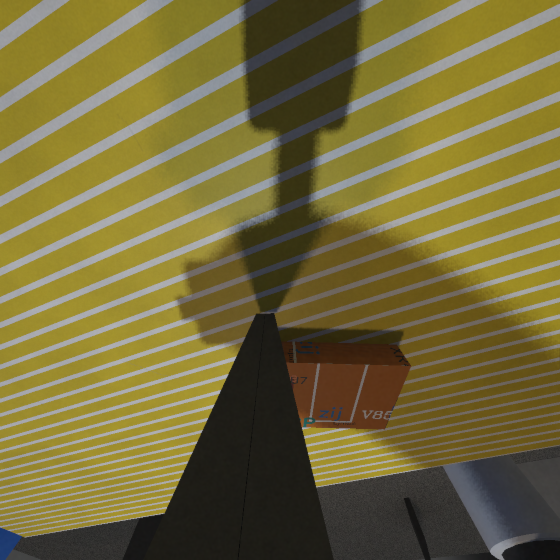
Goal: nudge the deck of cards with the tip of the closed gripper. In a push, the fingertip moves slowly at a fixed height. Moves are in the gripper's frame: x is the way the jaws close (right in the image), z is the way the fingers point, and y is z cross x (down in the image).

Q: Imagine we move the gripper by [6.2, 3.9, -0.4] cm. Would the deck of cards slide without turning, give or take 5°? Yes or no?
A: No

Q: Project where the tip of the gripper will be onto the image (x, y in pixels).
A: [366, 370]

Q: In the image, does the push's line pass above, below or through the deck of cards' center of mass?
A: Above it
